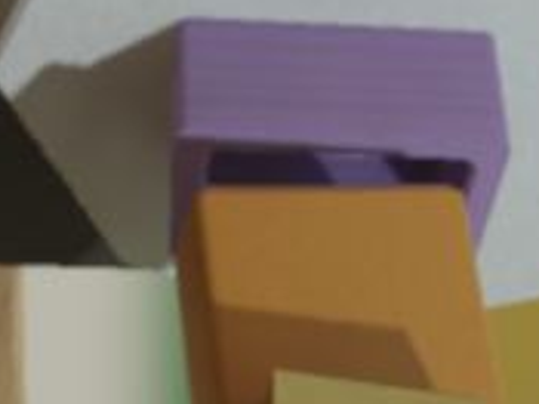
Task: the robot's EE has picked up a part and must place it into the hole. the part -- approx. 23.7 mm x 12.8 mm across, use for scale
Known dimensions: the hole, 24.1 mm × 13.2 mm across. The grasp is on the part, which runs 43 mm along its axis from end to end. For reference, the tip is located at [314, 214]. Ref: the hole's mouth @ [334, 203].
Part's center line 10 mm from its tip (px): [330, 319]
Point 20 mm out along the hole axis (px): [345, 386]
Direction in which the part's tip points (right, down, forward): [-0.14, -0.93, 0.35]
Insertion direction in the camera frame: [-0.05, -0.85, 0.53]
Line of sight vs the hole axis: 52°
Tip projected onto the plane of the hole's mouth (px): [311, 159]
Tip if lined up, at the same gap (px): [337, 257]
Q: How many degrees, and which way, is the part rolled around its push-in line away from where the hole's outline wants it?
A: 7° clockwise.
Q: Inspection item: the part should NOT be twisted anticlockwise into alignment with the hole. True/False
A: False
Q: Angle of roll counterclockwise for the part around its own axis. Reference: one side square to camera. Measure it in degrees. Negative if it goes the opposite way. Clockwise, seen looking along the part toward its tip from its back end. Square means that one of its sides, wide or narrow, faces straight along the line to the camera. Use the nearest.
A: -18
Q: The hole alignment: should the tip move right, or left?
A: Right
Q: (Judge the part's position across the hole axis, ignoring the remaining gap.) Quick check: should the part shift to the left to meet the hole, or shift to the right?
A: It should shift to the right.
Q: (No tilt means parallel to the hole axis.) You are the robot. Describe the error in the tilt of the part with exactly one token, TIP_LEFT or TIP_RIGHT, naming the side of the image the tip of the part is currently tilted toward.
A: TIP_LEFT
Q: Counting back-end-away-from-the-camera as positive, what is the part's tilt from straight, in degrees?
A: 12 degrees
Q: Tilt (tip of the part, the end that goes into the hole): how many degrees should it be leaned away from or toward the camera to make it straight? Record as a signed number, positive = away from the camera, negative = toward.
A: 12°
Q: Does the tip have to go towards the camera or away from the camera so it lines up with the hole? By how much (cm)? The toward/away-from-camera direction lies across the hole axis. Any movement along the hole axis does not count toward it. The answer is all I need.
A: 0.66 cm away
